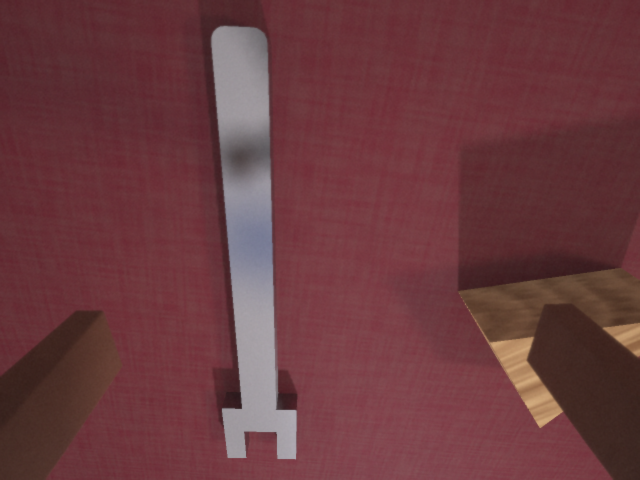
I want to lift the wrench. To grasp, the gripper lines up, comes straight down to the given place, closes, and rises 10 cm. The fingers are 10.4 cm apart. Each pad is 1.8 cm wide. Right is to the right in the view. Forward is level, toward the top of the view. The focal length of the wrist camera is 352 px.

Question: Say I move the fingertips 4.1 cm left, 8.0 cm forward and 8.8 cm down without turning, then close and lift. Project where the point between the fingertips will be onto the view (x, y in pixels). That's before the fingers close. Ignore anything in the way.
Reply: (211, 7)

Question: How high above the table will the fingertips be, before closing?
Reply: 0.8 cm

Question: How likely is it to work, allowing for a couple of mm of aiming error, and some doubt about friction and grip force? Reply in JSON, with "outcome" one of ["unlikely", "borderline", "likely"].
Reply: {"outcome": "unlikely"}

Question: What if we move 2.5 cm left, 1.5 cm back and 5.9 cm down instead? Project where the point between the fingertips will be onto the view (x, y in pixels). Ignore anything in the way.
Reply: (262, 267)

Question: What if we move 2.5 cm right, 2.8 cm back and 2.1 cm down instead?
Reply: (396, 359)

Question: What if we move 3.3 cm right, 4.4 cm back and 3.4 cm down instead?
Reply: (405, 363)
